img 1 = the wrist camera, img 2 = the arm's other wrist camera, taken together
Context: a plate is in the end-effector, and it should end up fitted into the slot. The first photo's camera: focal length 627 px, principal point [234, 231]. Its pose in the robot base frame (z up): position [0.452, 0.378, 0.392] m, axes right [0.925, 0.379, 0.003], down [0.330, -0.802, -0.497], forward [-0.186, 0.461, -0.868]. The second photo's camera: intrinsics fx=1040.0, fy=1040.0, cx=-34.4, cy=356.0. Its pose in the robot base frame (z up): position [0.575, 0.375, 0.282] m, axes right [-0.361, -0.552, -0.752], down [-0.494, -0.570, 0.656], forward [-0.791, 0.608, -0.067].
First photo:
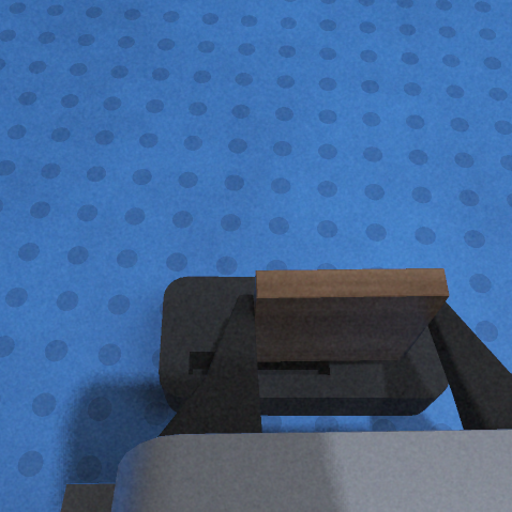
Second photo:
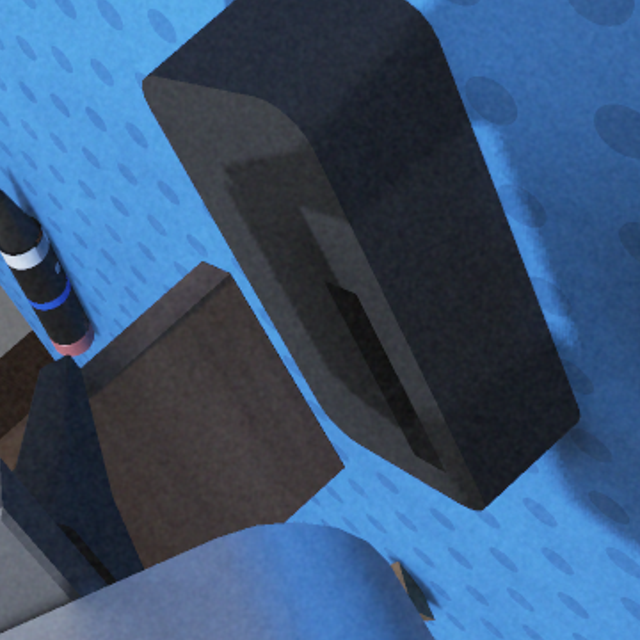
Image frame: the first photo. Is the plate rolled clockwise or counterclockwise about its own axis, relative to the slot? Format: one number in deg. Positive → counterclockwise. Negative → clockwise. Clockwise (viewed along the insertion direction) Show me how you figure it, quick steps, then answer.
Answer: Across its leading end, its midline runs from [250, 350] to [400, 348]
Matched to the slot, that would run from [250, 349] to [400, 349]
So it's rolled about 1° counterclockwise
=> 1
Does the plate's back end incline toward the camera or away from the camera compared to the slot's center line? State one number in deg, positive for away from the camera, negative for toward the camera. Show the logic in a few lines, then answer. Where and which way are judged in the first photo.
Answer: If it were straight, the plate would be seen about 21° from end-on
It's seen about 21° from end-on
Its back end leans 21 - 21 = 0°
=> 0
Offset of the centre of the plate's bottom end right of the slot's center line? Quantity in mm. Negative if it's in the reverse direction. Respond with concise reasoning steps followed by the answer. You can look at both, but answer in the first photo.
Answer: Leading end at [325, 349], slot at [259, 363]
Gap along the axis ≈ 12.9 mm
Pushed straight in, it lands at [319, 365]
Its miss has a component of 59.0 px right
Scale that way ≈ 3.84 px/mm
Offset = 59.0 / 3.84 = 15.4 mm
=> 15.4
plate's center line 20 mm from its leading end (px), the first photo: [337, 318]
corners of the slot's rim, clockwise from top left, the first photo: [189, 351], [328, 352], [330, 374], [188, 374]
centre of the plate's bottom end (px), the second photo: [277, 368]
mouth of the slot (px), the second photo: [387, 381]
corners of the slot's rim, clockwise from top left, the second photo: [323, 280], [356, 293], [446, 473], [414, 455]
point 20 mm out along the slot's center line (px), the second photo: [282, 477]
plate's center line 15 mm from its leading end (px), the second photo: [192, 445]
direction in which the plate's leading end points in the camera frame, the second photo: [0.75, -0.66, 0.07]
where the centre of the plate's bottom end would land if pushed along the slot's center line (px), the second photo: [350, 302]
